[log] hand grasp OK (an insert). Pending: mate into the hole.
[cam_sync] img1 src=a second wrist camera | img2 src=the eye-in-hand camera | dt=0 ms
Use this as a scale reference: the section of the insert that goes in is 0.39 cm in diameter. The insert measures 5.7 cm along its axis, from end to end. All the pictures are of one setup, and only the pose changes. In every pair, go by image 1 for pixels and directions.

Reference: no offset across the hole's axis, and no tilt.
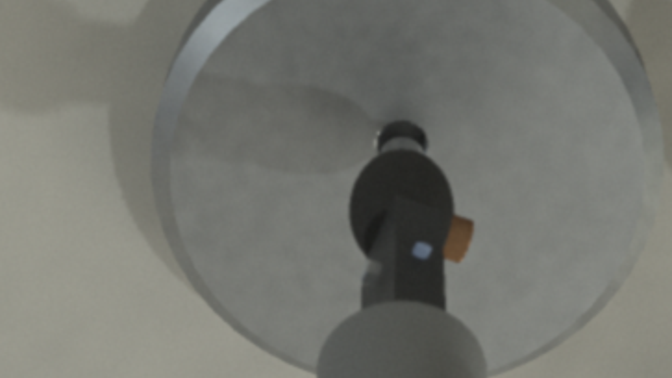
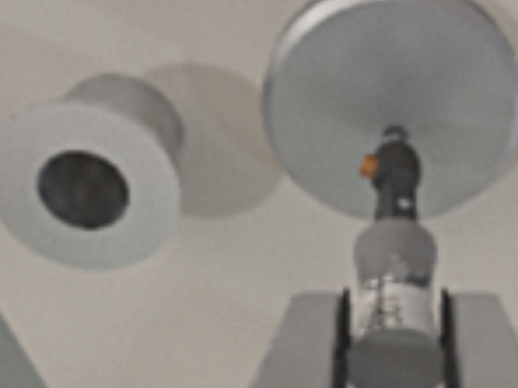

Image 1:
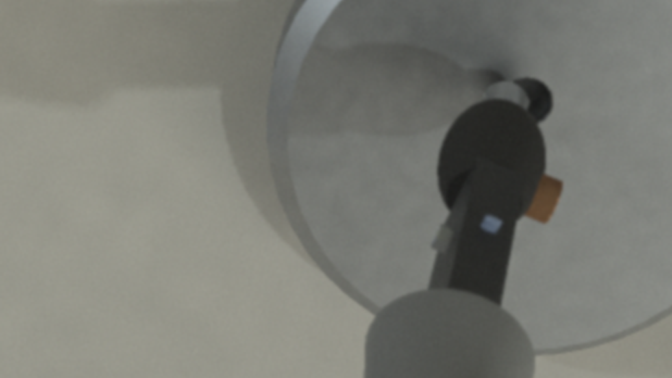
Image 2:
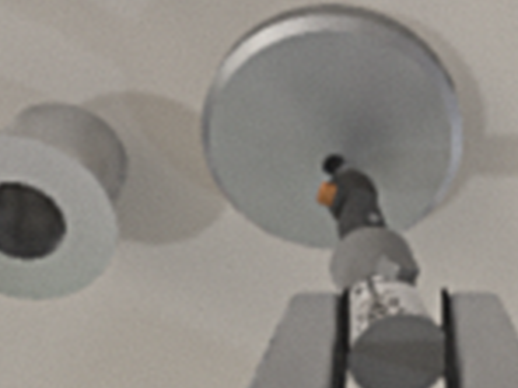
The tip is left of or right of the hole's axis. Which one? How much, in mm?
1.7 mm left
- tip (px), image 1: x=505, y=100
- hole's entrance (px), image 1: x=526, y=102
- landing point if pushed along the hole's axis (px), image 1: x=504, y=91
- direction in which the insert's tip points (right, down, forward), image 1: [0.16, -0.55, 0.82]

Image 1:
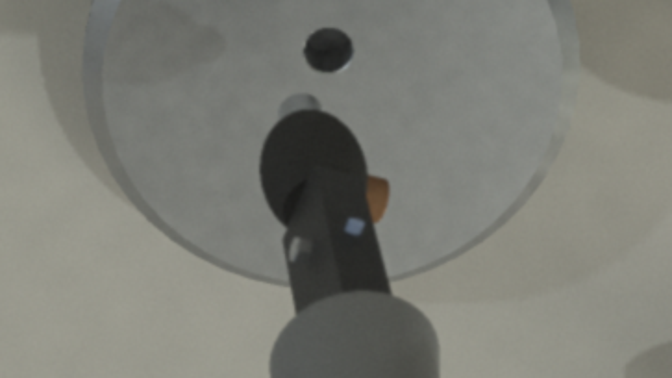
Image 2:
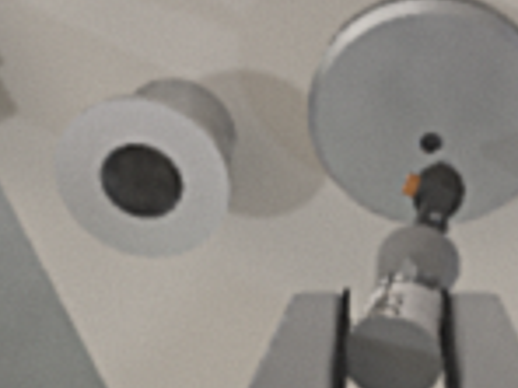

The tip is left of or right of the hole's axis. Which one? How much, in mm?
2.8 mm left
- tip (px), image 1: x=300, y=112
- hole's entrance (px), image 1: x=328, y=51
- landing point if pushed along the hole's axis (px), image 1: x=297, y=54
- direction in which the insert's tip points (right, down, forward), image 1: [-0.16, -0.53, 0.83]
